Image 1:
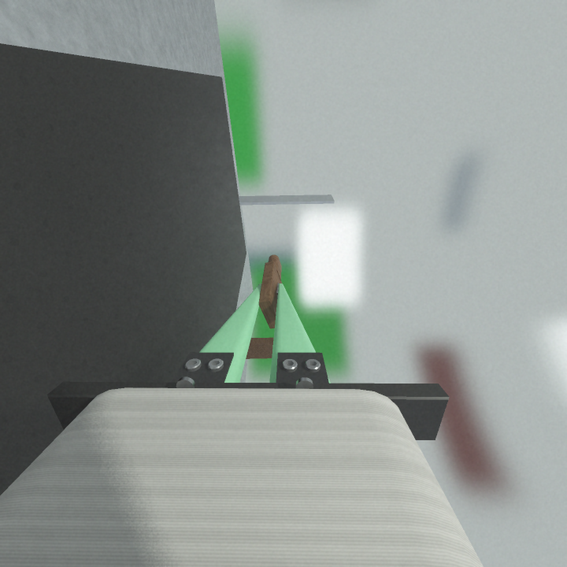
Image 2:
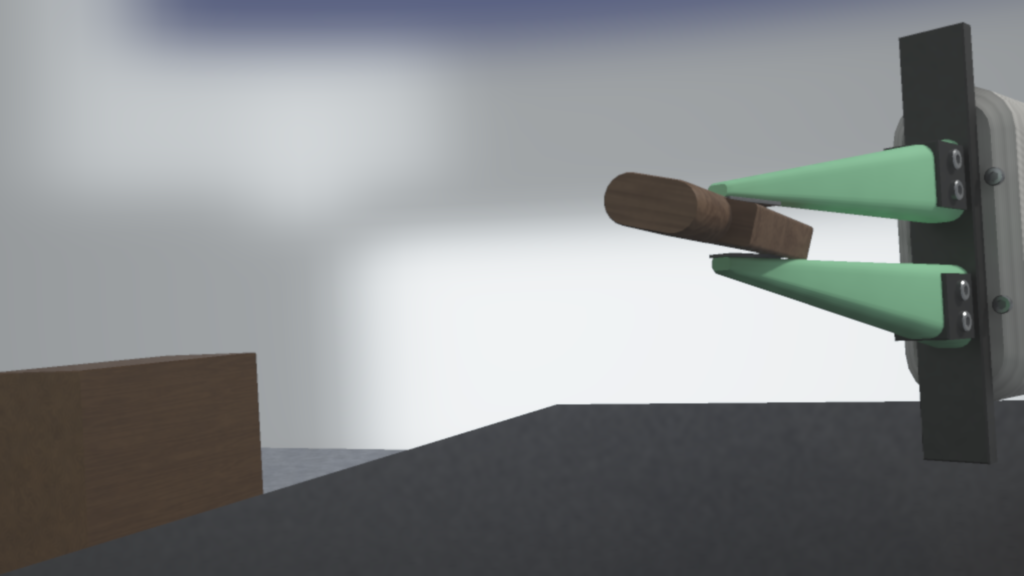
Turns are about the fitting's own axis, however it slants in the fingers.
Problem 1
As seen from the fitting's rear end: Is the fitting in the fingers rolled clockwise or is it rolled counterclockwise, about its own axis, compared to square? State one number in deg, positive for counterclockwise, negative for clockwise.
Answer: +14.9
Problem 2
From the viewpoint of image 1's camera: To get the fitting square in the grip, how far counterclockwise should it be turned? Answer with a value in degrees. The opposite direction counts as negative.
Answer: -14.9
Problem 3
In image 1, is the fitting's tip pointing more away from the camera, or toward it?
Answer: away
